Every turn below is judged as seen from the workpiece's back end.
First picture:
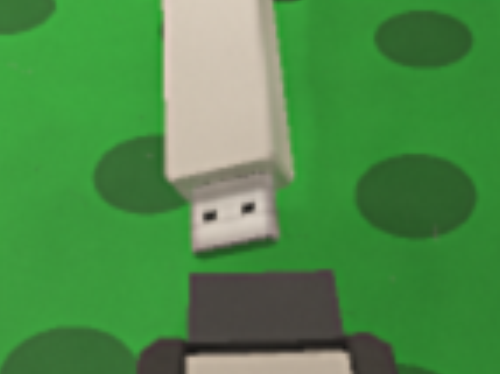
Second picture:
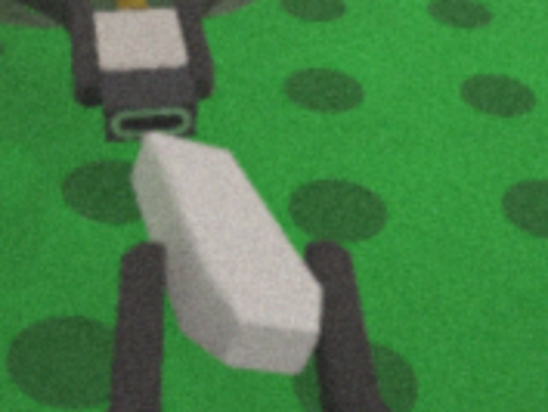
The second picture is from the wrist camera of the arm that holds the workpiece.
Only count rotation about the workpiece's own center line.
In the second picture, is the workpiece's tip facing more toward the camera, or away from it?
away
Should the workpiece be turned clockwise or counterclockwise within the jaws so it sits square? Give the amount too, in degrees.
19 degrees counterclockwise
